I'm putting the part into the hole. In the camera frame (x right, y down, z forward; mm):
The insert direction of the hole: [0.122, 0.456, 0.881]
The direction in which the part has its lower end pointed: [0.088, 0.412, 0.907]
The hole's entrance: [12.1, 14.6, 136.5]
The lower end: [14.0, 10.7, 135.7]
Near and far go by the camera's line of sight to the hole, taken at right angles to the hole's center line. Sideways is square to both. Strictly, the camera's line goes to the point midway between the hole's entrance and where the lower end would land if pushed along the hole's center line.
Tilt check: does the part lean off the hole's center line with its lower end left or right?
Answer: Left

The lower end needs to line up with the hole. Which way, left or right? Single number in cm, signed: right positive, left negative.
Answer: -0.24

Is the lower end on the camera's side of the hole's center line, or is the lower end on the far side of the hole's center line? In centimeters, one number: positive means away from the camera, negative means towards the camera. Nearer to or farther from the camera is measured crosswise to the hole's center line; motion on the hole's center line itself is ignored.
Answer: 0.29

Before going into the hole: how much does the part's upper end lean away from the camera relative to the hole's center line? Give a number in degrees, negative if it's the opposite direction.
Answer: -3
